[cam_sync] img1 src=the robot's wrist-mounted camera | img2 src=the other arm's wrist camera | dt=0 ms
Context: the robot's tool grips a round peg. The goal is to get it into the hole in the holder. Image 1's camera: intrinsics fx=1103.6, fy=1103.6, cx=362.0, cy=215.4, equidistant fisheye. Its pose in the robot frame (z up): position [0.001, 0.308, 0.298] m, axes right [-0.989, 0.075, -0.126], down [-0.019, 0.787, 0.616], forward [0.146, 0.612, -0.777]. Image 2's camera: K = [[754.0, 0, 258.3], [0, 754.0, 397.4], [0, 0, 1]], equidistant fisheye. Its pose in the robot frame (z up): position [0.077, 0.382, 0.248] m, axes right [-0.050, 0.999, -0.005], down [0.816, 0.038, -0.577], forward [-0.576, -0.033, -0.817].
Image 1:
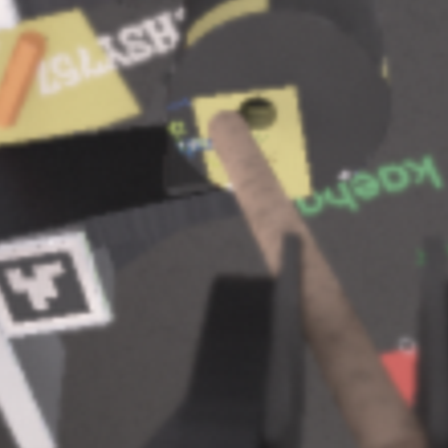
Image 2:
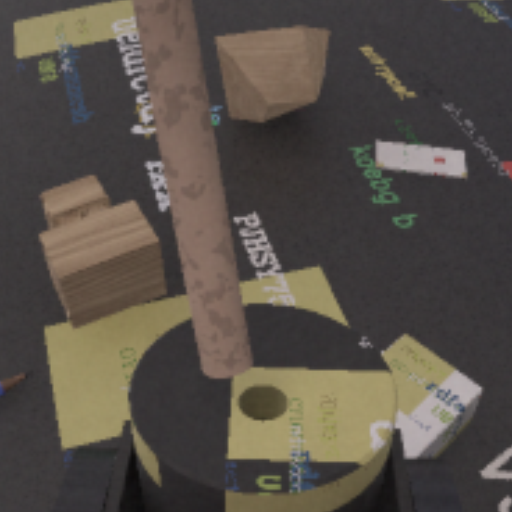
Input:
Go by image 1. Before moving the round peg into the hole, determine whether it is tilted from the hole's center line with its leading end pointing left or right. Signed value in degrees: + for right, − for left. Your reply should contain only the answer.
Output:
-13
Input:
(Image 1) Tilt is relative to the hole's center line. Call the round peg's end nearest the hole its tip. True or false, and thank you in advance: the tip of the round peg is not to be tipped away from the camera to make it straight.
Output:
True
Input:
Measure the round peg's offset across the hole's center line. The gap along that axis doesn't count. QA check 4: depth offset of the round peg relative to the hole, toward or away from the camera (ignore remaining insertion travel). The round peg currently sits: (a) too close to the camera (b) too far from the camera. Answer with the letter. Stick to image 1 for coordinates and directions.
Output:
a
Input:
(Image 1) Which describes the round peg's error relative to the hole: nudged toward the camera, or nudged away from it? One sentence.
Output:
It's nudged toward the camera.
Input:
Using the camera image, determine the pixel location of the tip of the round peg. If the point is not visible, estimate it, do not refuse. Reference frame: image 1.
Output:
(226, 128)
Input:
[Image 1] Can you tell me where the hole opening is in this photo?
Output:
(257, 113)
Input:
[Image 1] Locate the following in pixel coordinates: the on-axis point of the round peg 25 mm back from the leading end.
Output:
(274, 221)
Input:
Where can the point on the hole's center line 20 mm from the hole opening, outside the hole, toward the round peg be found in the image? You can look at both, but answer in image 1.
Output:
(251, 214)
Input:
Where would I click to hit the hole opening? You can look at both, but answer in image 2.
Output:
(263, 402)
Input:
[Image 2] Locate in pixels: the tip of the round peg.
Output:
(227, 366)
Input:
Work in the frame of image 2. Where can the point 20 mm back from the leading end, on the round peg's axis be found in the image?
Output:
(188, 148)
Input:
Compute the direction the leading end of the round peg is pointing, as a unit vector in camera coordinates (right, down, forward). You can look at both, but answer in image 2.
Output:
[0.15, 0.87, 0.48]
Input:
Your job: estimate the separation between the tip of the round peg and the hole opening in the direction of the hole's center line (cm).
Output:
0.7
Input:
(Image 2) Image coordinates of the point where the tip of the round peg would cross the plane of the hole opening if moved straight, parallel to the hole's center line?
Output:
(228, 422)
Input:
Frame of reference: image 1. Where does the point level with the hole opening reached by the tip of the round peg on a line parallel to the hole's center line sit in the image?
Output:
(229, 94)
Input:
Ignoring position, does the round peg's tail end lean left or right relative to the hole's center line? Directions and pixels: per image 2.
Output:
left
